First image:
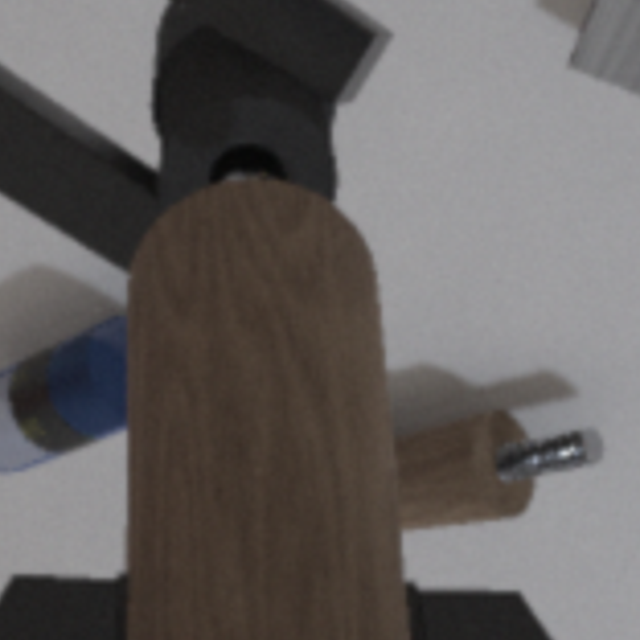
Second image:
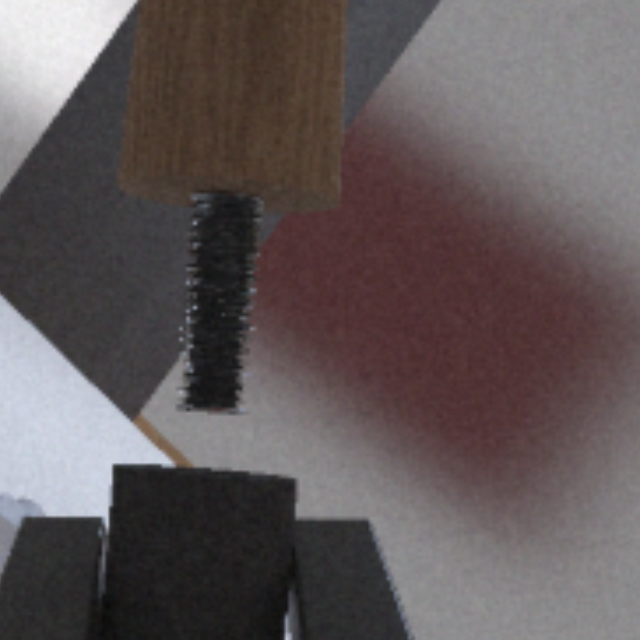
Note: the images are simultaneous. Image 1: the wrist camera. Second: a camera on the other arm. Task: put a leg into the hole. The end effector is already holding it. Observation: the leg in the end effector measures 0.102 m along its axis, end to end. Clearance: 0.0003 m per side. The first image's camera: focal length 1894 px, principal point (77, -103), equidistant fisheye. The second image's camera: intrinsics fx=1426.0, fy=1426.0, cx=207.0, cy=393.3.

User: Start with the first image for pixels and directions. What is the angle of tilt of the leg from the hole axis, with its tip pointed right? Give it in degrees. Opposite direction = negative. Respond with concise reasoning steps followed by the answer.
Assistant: Tip at (248, 204)
50 mm back along its center line: (259, 435)
If it were straight, that would be at (259, 435)
The difference has a component of 0.6 px left
At about 12.42 px/mm, that's 0.6 / 12.42 = 0.0 mm
Its tail end leans asin(0.0 / 50) = 0° that way
=> 0
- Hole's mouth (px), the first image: (248, 182)
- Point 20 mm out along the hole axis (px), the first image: (251, 256)
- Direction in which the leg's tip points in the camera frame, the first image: [0.07, -0.22, 0.97]
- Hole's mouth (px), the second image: (205, 471)
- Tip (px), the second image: (210, 412)
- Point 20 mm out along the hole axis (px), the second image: (220, 283)
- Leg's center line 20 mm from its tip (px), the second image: (225, 223)
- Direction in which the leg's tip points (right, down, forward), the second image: [-0.08, 1.00, -0.01]
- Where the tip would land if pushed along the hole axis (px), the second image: (205, 471)
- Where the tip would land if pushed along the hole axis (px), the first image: (247, 182)
